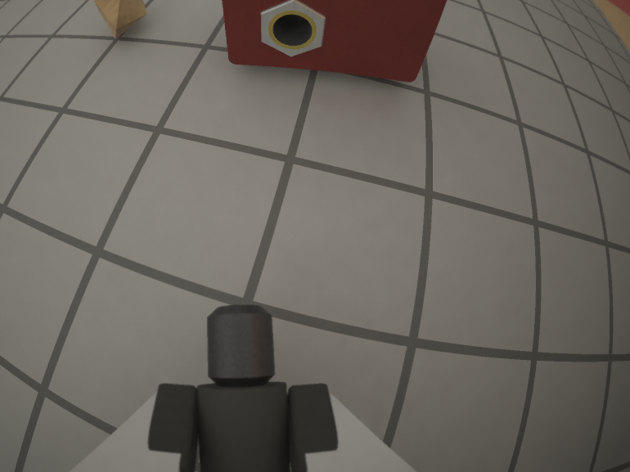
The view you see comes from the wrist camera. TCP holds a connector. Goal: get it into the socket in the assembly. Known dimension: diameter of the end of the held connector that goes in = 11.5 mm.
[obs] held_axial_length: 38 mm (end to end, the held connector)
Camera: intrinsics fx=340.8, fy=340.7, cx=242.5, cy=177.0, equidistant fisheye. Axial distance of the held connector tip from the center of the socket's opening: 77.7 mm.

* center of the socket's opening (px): (292, 30)
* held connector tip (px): (239, 307)
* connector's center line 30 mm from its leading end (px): (245, 469)
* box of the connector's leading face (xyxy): [216, 304, 261, 310]
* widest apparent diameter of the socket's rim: 40 px
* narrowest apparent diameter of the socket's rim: 31 px
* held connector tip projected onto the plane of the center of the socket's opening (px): (276, 31)
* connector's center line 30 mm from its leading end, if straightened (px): (214, 467)
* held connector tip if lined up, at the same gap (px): (265, 310)

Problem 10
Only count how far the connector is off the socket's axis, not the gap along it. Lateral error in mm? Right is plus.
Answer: -5 mm

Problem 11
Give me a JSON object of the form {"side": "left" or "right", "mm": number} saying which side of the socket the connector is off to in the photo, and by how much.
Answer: {"side": "left", "mm": 5}

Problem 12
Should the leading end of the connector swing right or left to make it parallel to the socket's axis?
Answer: right

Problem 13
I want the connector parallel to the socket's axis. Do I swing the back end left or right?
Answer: left

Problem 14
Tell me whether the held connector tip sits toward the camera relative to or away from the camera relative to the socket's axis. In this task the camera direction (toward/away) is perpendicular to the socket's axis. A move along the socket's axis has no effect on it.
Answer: away

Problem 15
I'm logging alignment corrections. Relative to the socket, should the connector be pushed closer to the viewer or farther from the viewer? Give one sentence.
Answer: It should be pushed closer to the viewer.
